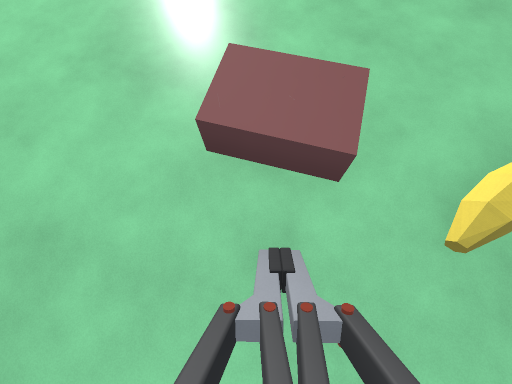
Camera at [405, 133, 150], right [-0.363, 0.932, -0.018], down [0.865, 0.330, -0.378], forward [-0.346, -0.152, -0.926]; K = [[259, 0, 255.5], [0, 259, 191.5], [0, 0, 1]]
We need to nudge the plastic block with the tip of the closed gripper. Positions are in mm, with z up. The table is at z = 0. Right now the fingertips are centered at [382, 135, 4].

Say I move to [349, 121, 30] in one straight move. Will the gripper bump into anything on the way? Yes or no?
No

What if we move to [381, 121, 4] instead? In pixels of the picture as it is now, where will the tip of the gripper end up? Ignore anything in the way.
[255, 245]
